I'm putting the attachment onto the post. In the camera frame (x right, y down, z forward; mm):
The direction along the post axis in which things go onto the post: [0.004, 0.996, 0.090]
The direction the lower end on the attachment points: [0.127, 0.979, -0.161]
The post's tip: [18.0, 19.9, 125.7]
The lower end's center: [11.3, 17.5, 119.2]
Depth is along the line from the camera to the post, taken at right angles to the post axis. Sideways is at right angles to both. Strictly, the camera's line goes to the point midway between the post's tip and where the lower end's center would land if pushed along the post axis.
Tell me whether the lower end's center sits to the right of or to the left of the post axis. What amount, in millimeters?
Left, 6 mm

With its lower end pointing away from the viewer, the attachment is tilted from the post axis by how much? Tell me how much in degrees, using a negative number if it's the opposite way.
-14

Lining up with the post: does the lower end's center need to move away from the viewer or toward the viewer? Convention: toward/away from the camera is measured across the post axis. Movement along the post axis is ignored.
Away

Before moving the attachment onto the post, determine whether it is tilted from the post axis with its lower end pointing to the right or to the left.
Right
